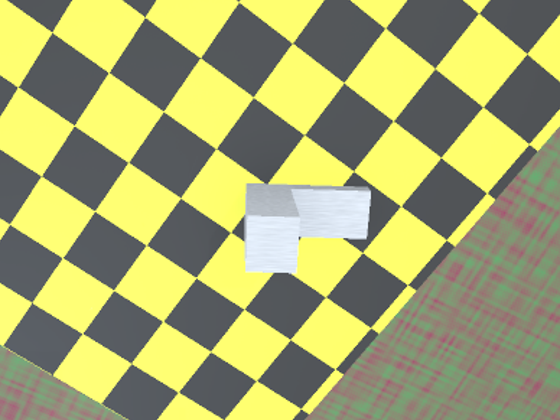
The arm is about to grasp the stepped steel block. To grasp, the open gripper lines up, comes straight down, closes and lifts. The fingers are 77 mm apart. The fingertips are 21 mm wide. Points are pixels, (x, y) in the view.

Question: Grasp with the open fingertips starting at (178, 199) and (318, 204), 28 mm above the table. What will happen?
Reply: It's held firmly, and lifts cleanly.
